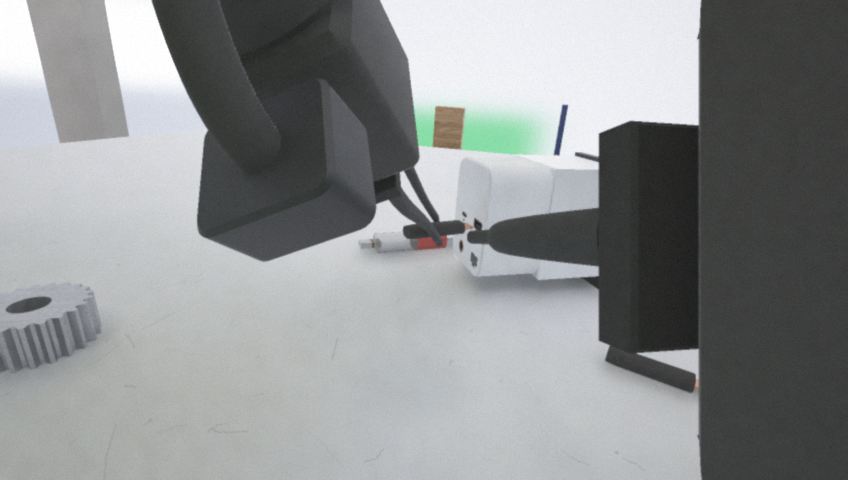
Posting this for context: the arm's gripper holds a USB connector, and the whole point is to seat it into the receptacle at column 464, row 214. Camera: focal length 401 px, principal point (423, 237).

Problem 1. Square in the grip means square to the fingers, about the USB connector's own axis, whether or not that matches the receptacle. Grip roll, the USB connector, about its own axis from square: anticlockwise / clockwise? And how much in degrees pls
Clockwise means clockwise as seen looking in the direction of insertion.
Unclear from this view: somewhere between 1° anticlockwise and 40° anticlockwise. I'd look again from closer, or from another side.

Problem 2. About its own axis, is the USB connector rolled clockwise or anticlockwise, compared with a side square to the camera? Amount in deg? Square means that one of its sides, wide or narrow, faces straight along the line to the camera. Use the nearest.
Hard to tell from this view: somewhere between 59° clockwise and 20° clockwise. I'd look again from closer, or from another side.

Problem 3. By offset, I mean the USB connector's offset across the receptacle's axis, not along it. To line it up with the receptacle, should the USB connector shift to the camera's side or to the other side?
the other side

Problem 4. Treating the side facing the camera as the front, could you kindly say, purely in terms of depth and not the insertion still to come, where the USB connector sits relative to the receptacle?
In front of it

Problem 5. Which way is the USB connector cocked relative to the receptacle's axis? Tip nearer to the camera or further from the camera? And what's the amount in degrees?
12° further

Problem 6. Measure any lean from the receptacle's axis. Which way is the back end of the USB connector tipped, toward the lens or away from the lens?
Toward the lens

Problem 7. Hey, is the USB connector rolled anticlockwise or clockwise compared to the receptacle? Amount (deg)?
Can't tell exactly from this view: probably between 19° clockwise and 19° anticlockwise. I'd look again from closer, or from another side.

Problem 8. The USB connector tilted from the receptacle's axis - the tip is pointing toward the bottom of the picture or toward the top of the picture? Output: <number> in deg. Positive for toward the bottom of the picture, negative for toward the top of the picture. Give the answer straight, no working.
-4

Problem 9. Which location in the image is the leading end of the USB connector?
(469, 225)

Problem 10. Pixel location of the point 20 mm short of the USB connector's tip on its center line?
(444, 228)

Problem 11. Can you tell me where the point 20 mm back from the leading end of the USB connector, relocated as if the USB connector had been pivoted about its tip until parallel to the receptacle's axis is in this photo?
(441, 226)

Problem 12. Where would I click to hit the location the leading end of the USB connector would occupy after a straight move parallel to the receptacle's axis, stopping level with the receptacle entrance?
(475, 225)

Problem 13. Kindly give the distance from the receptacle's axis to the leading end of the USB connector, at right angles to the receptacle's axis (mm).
23
